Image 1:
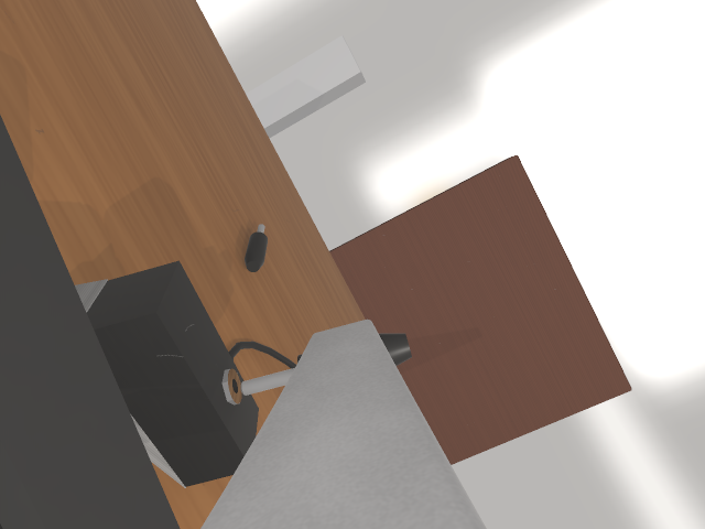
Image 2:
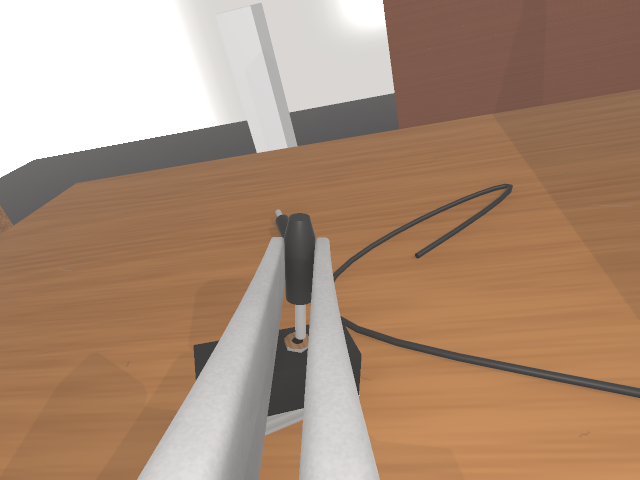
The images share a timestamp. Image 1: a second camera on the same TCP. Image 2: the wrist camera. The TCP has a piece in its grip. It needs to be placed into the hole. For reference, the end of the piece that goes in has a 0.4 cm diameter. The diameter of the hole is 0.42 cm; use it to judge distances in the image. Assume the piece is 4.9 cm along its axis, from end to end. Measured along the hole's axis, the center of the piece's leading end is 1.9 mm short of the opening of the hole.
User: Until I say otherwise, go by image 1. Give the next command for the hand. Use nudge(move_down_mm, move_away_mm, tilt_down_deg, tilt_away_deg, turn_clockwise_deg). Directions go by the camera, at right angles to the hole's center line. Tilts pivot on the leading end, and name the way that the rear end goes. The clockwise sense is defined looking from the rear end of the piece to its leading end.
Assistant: nudge(-1.3, 0.0, 0, 0, 0)
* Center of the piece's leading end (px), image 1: (242, 389)
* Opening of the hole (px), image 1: (234, 386)
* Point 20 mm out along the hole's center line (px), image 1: (302, 368)
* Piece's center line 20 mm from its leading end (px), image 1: (309, 371)
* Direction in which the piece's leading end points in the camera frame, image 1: [-0.96, 0.26, 0.05]
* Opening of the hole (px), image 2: (297, 340)
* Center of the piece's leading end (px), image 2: (300, 337)
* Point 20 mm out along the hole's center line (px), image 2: (297, 295)
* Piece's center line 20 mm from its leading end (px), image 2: (300, 292)
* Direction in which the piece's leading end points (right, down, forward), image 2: [-0.02, 0.90, 0.44]
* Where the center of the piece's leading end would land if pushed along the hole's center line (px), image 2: (300, 341)
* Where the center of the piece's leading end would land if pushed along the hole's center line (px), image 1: (235, 390)
